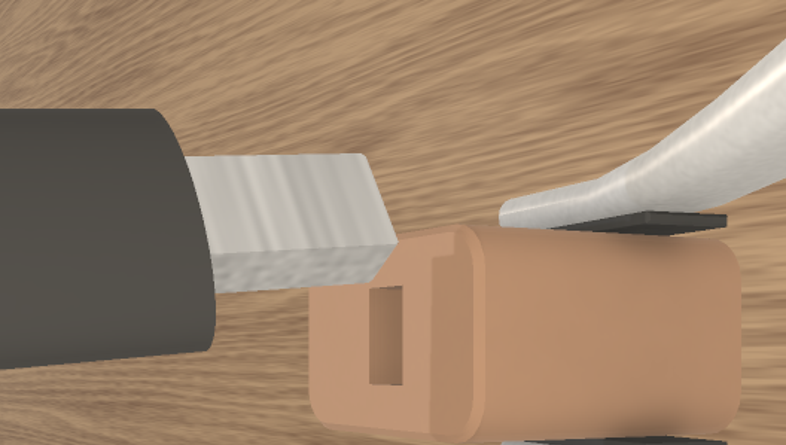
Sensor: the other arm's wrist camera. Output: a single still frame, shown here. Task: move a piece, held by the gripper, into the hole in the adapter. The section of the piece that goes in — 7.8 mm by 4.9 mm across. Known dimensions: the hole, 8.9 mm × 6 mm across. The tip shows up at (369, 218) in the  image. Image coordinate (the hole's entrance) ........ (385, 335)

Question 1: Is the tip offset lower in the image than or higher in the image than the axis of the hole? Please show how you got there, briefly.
Tip at (369, 218), hole at (385, 335)
Gap along the axis ≈ 13.3 mm
Pushed straight in, it lands at (521, 226)
Its miss has a component of 112.3 px up in the image
Scale that way ≈ 12.04 px/mm
Offset = 112.3 / 12.04 = 9.3 mm
Final answer: higher

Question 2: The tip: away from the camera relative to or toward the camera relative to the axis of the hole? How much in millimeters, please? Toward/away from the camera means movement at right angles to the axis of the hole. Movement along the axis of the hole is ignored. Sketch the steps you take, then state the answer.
Tip at (369, 218), hole at (385, 335)
Gap along the axis ≈ 13.3 mm
Pushed straight in, it lands at (521, 226)
Its miss has a component of 131.5 px toward the camera
Scale that way ≈ 6.55 px/mm
Offset = 131.5 / 6.55 = 20.1 mm
Final answer: 20.1 mm toward

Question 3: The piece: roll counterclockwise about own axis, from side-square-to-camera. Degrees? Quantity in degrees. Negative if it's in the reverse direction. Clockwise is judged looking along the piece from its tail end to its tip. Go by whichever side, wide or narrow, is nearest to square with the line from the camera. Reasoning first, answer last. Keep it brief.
Across its tip, its midline runs from (353, 174) to (386, 263)
Square to the camera, that would run from (367, 163) to (371, 272)
So it's rolled about 34° counterclockwise
Final answer: 34

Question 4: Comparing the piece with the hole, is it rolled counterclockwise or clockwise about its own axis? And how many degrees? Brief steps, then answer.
Across its tip, its midline runs from (353, 174) to (386, 263)
Matched to the hole, that would run from (365, 163) to (373, 272)
So it's rolled about 30° counterclockwise
Final answer: 30 degrees counterclockwise

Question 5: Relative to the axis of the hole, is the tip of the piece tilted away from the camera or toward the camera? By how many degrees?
0 degrees

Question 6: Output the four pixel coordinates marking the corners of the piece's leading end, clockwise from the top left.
(365, 153), (400, 243), (373, 282), (340, 194)

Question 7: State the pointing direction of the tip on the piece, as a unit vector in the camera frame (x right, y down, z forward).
[0.89, -0.09, 0.44]

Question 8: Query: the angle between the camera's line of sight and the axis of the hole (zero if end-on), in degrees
60

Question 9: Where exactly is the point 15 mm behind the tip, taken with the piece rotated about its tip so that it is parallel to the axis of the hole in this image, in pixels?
(170, 206)
